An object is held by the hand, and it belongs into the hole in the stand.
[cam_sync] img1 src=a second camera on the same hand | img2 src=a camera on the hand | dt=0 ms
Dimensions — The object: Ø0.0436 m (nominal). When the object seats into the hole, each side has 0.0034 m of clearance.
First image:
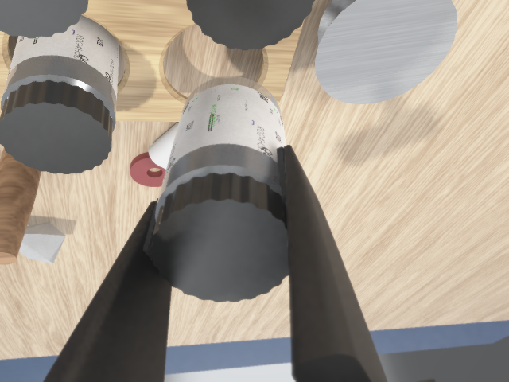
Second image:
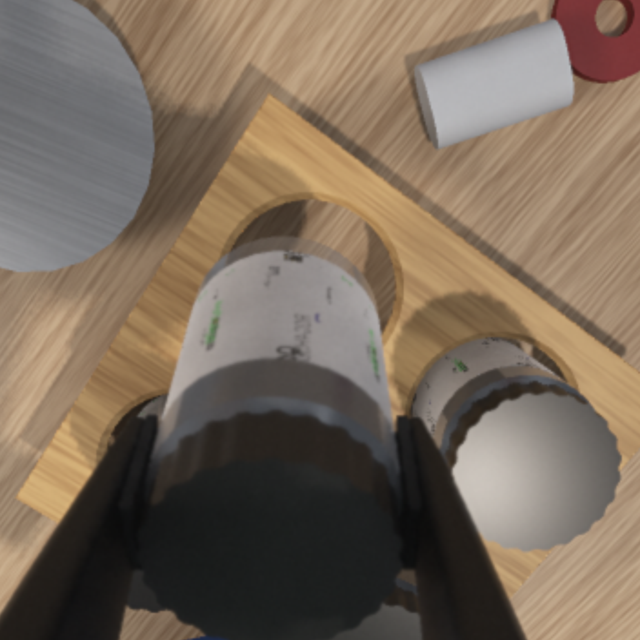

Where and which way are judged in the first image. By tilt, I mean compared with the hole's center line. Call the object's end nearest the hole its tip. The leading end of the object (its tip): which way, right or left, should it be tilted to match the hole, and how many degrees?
Left, 6.5°

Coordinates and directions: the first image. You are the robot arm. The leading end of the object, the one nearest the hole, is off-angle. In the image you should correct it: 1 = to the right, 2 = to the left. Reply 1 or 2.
2

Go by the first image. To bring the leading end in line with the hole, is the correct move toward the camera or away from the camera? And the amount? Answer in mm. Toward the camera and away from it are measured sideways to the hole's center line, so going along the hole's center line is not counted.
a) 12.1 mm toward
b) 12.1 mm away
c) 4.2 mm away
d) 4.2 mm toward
c

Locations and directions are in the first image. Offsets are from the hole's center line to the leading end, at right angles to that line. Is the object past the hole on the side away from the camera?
No

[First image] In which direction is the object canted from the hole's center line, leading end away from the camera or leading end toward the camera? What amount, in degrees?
Away, 18.2 degrees

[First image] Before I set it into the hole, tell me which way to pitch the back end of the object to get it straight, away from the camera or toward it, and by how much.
Away from the camera by 18.2°

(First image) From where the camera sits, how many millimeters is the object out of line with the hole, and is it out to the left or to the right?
4.1 mm, to the right

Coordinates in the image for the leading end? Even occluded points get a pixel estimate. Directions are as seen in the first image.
(232, 122)

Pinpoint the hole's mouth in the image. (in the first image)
(214, 69)

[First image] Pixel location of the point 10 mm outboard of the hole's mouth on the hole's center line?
(216, 83)

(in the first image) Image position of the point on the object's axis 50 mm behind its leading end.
(227, 191)

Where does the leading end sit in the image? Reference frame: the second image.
(286, 321)

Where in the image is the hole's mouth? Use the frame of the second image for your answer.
(309, 291)

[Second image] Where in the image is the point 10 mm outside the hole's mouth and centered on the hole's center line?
(309, 295)

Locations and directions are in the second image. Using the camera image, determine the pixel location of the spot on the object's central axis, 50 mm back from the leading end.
(278, 446)

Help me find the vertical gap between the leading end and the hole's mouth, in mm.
41.6 mm

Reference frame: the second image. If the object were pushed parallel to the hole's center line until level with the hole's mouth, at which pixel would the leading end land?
(290, 299)

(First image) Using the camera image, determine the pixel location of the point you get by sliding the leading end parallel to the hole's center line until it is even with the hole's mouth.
(221, 61)

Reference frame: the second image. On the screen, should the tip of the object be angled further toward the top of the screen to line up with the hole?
No

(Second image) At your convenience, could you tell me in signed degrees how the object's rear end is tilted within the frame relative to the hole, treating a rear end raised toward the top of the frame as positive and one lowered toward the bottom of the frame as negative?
-19.3°

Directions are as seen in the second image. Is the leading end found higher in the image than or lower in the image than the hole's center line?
Lower
